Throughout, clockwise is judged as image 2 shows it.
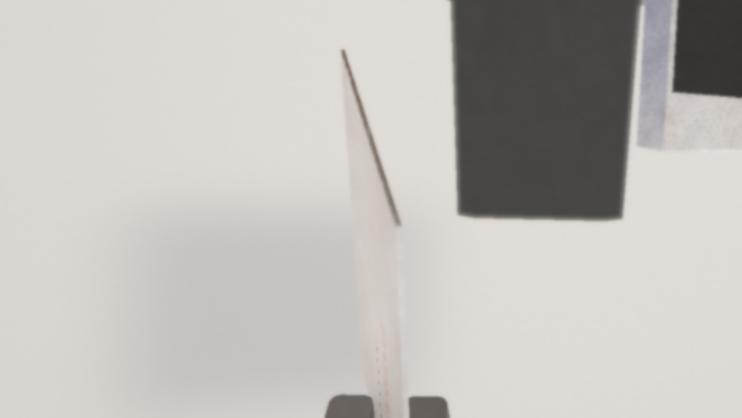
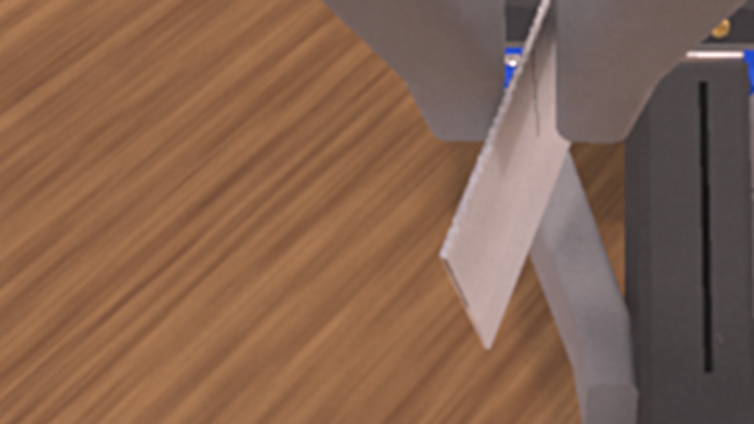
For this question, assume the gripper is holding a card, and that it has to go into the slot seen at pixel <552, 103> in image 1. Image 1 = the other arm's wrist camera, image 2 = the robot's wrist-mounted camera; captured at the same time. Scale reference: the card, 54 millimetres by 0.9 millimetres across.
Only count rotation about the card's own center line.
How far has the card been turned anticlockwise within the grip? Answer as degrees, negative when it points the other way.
-20
